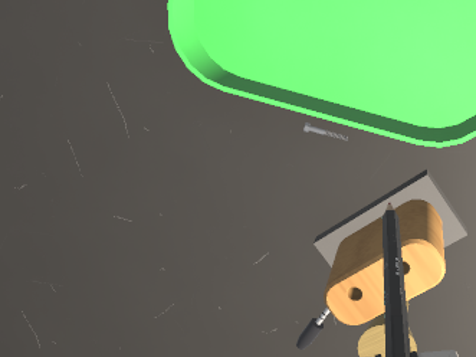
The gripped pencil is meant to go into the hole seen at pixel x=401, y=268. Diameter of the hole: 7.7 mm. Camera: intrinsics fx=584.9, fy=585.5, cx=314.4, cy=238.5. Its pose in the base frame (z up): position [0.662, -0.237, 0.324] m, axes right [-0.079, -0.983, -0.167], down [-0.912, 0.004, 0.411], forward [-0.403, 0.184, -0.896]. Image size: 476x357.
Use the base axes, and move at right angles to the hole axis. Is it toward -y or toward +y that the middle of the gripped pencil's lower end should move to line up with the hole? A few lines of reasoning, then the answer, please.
Move to the right ≈ 8.8 mm, along [-0.12, -0.99, 0.00]
Move away from the viewer ≈ 36.3 mm, along [-0.99, 0.12, 0.00]
y: 8.8 × -0.99 + 36.3 × 0.12 = -4.4 mm
Final answer: -y

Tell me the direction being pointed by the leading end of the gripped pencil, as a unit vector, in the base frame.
[0.02, 0.07, -1.00]

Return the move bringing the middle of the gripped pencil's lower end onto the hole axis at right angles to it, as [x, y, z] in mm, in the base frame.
[-37.1, -4.4, 0.0]

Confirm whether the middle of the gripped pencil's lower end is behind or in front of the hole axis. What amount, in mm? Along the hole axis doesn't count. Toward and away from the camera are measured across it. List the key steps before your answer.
Leading end at (389, 202), hole at (401, 268)
Gap along the axis ≈ 7.7 mm
Pushed straight in, it lands at (390, 197)
Its miss has a component of 69.6 px toward the viewer
Scale that way ≈ 1.92 px/mm
Offset = 69.6 / 1.92 = 36.2 mm
Final answer: in front, 36.2 mm

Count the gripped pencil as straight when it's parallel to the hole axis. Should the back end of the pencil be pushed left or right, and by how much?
Left, 4°

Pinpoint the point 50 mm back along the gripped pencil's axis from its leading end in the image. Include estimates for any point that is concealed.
(392, 252)

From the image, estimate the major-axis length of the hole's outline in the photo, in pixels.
16 px

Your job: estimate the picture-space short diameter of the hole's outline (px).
14 px

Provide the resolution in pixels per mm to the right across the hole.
2.1

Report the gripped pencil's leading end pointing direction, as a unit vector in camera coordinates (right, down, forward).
[0.09, -0.43, 0.90]

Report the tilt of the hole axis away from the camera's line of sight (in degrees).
27°

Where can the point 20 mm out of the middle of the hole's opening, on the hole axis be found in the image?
(400, 288)

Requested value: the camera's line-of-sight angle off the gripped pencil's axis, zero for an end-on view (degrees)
22°

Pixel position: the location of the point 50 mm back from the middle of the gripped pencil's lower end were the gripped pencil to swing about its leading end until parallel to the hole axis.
(382, 250)
